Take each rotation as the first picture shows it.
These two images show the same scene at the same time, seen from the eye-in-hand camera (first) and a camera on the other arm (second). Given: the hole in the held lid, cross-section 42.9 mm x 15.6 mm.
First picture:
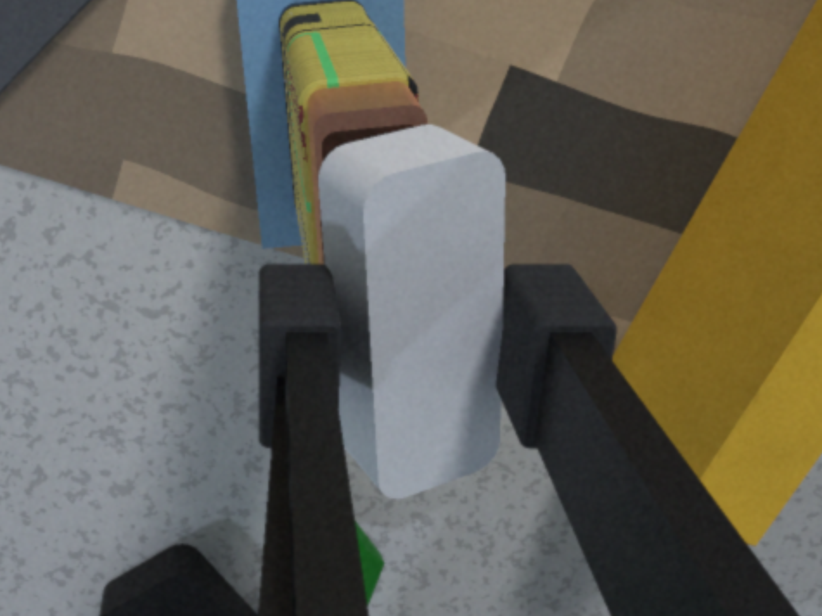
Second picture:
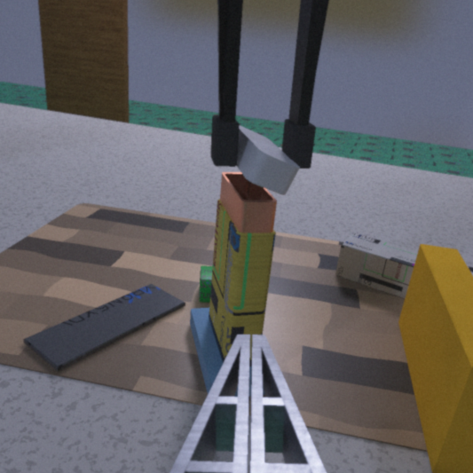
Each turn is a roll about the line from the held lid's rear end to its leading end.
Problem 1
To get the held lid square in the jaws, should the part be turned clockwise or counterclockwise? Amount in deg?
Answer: Clockwise, 6 degrees

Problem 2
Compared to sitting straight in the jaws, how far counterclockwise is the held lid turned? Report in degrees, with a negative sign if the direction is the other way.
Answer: +6
